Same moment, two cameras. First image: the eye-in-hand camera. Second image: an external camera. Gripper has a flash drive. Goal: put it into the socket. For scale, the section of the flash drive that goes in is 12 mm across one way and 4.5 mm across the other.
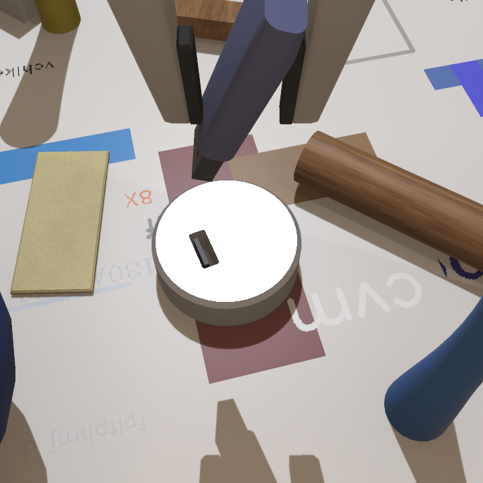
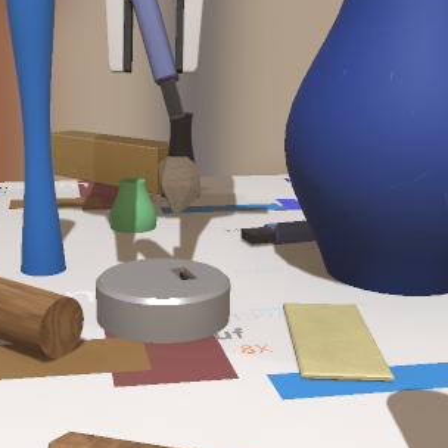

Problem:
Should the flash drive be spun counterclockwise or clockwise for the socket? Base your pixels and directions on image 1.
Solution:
Counterclockwise

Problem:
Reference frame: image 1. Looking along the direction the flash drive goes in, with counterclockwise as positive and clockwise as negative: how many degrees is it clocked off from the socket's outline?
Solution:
-23°

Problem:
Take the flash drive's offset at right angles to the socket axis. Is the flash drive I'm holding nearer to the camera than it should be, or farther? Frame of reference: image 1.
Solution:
It's nearer than it should be.

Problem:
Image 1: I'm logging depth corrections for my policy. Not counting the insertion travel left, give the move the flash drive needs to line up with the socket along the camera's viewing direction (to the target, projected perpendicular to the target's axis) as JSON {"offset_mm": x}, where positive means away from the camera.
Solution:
{"offset_mm": 7.3}

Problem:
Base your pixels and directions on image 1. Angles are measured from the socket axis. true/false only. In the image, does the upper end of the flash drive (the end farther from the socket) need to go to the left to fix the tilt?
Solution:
true

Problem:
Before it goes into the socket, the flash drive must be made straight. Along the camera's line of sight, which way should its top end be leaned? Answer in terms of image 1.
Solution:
Away from the camera

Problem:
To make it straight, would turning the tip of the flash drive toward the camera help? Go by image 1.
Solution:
Yes

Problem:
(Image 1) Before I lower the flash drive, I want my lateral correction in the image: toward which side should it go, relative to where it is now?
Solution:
The left.

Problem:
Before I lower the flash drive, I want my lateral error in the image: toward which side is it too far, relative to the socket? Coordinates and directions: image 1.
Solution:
The right.
